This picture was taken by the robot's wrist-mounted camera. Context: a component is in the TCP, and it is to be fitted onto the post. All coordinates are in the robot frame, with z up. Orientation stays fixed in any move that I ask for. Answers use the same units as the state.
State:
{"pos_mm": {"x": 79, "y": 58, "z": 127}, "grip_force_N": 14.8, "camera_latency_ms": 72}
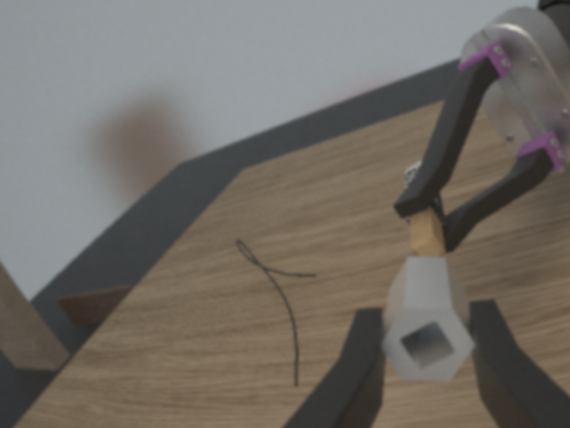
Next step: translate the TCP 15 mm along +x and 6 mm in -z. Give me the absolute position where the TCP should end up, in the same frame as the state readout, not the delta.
{"x": 94, "y": 58, "z": 121}
